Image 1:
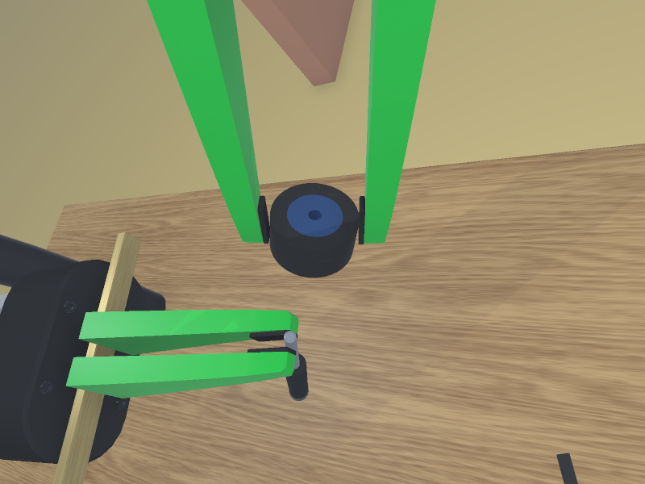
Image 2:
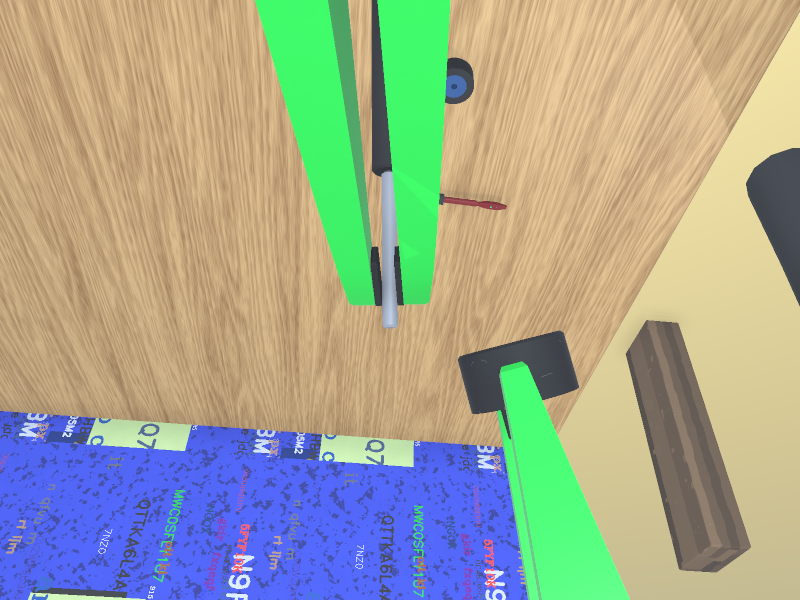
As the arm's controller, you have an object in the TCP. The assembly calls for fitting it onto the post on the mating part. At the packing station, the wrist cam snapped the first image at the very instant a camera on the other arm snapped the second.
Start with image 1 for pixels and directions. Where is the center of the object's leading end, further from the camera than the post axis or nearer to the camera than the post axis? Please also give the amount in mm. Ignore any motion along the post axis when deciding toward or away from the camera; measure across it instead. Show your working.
Image 1: leading end at [311, 244], post at [290, 336]
Image 2: leading end at [509, 343], post at [390, 327]
Let g be the gap along the axis, d the offset away from image 1's camera, and s the offset to the right in image 1
s ≈ 9.8 mm
In image 1 it looks 30.6 mm out along the axis: 0.26 g + 0.96 d - 0.1 s = 30.6
In image 2 it looks 4.6 mm out along the axis: 0.99 g - 0.03 d + 0.12 s = 4.6
Solving: g = 4.4 mm, d = 31.7 mm
Final answer: 31.7 mm further
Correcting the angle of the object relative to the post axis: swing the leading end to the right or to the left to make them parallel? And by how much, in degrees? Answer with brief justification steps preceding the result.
Leading end at [311, 244]
10 mm back along its center line: [313, 226]
If it were straight, that would be at [311, 232]
The difference has a component of 2.7 px to the right
At about 2.92 px/mm, that's 2.7 / 2.92 = 0.9 mm
Its tail end leans asin(0.9 / 10) = 5° that way, so its leading end points to the left
Final answer: 5 deg right
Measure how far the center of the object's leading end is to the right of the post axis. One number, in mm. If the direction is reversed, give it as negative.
+9.8
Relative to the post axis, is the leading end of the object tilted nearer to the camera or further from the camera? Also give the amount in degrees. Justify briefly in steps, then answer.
If it were straight, the object would be seen about 25° from end-on
It's seen about 38° from end-on
Its tail end leans 38 - 25 = 13° further from the camera, so its leading end points nearer to the camera
Final answer: 13 deg nearer
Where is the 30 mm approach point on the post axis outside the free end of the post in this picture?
[285, 309]
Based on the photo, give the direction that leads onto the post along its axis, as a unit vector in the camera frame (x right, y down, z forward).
[-0.01, 0.42, 0.91]
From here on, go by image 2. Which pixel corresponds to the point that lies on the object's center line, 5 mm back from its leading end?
[514, 361]
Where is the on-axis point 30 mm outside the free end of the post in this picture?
[390, 439]
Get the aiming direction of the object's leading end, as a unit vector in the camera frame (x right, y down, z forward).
[-0.25, -0.96, 0.12]
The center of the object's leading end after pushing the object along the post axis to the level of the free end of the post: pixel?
[508, 328]
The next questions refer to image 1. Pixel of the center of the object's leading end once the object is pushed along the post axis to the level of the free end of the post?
[311, 249]
